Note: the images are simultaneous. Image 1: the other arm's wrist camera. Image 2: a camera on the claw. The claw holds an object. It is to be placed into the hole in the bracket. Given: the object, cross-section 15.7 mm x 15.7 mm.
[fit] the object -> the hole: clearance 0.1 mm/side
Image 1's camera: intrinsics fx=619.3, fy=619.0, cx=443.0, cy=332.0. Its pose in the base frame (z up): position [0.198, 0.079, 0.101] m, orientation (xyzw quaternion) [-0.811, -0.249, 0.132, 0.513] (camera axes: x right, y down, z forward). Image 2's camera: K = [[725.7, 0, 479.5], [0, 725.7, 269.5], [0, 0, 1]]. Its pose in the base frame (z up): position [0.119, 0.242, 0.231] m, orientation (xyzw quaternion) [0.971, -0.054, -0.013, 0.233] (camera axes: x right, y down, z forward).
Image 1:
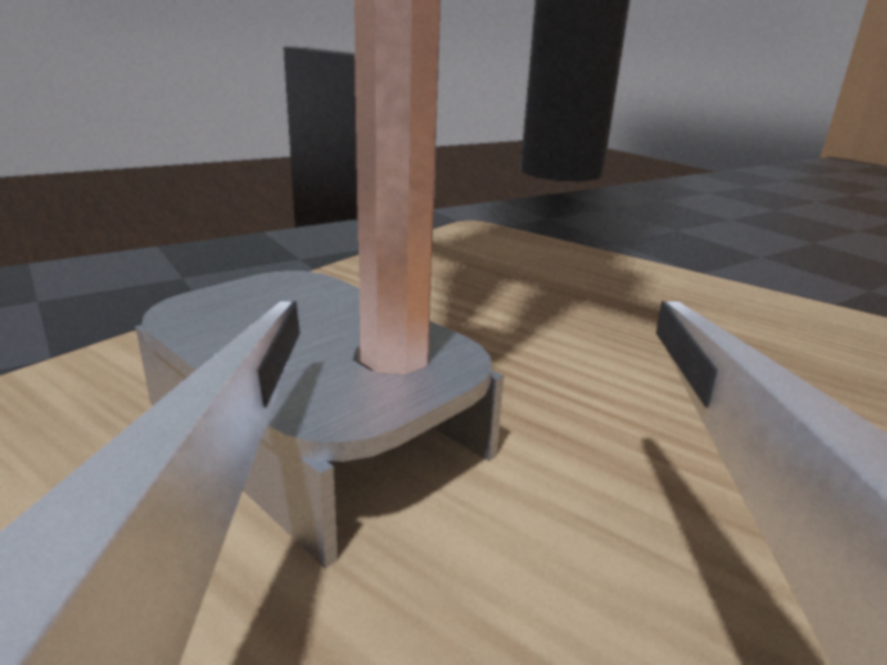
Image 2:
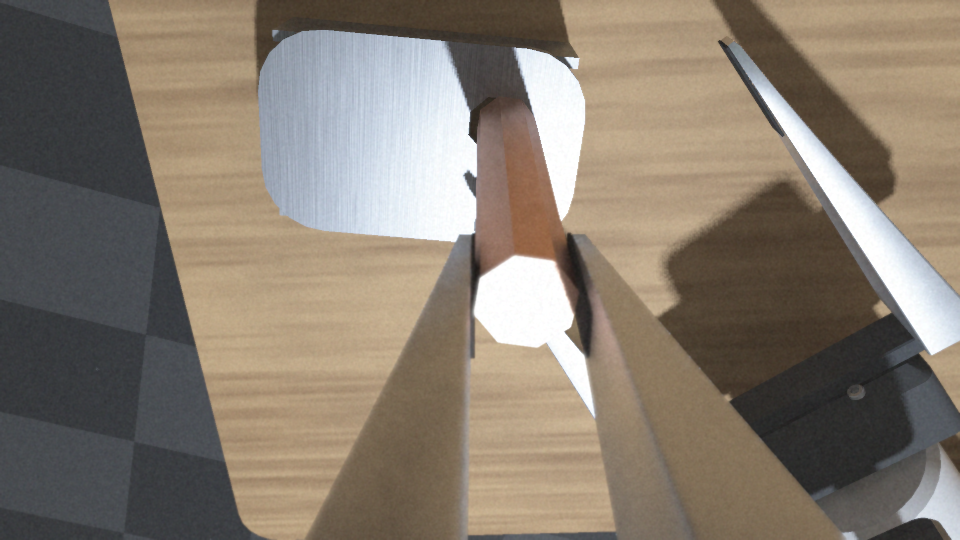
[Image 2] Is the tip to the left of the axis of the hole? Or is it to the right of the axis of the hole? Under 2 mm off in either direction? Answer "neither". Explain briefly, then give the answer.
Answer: Tip at (505, 125), hole at (497, 126)
Gap along the axis ≈ 0.2 mm
Pushed straight in, it lands at (505, 124)
Its miss has a component of 8.8 px to the right
Scale that way ≈ 3.53 px/mm
Offset = 8.8 / 3.53 = 2.5 mm
=> Right
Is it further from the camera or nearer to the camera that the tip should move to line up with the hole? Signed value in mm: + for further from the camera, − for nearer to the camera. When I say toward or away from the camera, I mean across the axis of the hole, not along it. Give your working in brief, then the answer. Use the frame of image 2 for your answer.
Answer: Image 2: tip at (505, 125), hole at (497, 126)
Image 1: tip at (395, 357), hole at (387, 354)
Let g be the gap along the axis, d the offset away from image 2's camera, and s the offset to the right in image 2
s ≈ 2.5 mm
In image 2 it looks -0.1 mm out along the axis: 0.27 g + 0.96 d - 0.02 s = -0.1
In image 1 it looks -0.6 mm out along the axis: 0.88 g - 0.37 d - 0.29 s = -0.6
Solving: g = 0.1 mm, d = -0.1 mm
=> 0.1
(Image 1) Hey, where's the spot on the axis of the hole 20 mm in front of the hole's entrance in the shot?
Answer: (387, 277)
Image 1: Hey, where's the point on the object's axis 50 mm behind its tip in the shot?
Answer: (397, 143)
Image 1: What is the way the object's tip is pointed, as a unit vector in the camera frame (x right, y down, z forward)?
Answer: [-0.04, 0.90, 0.44]
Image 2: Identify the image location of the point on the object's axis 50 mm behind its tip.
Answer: (513, 187)
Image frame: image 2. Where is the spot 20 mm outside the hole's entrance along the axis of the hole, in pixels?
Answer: (498, 147)
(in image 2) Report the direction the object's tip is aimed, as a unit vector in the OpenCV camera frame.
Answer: [0.00, -0.45, 0.89]
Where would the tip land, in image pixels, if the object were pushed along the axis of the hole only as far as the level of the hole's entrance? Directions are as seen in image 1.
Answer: (395, 357)
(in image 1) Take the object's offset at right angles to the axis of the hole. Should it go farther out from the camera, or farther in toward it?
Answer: Farther out from the camera, 1.5 mm.
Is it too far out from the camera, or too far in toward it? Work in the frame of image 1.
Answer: Too far in toward the camera, 1.5 mm.
